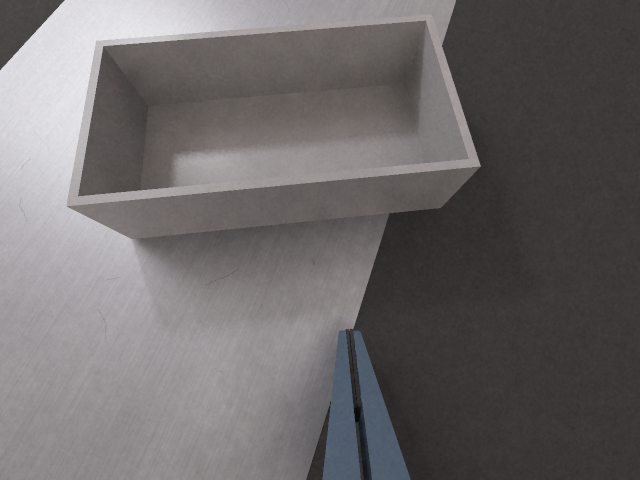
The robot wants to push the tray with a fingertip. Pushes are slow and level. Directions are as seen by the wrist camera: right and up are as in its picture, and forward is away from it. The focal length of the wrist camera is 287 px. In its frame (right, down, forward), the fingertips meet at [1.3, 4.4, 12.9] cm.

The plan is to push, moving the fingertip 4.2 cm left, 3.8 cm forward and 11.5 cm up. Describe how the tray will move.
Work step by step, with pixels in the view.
The push goes from [348, 337] to [269, 116].
In the view, it goes mostly up.
The center of mass is at [280, 136]. Projected to the push's height, it's at [281, 142].
The push's line passes through the center of mass.
Pushing up, through the center of mass, slides it with almost no turn.
Answer: It slides along with almost no turn.

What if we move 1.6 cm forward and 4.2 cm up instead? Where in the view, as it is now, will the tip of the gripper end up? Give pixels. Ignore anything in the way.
[345, 242]

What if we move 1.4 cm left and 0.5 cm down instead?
[317, 348]
